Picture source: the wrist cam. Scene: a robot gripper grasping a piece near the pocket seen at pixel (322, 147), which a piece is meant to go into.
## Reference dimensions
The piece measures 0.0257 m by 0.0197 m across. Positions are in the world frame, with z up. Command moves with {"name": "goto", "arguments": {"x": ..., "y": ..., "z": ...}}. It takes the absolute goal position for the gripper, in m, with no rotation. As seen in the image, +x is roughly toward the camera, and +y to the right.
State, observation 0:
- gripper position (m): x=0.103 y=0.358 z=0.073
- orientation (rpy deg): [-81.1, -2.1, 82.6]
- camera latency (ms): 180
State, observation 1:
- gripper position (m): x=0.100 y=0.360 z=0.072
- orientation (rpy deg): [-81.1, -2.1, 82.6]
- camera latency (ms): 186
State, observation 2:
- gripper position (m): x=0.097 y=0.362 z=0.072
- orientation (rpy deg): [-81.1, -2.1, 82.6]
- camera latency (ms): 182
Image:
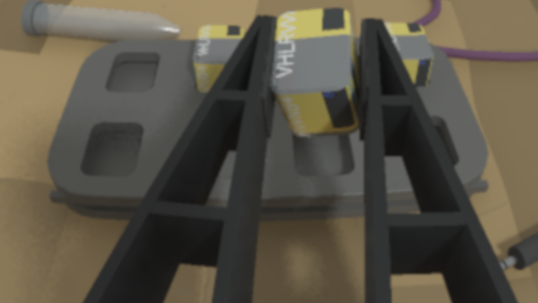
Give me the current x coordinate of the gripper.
0.097
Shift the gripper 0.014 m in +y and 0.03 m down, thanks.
{"name": "goto", "arguments": {"x": 0.097, "y": 0.376, "z": 0.042}}
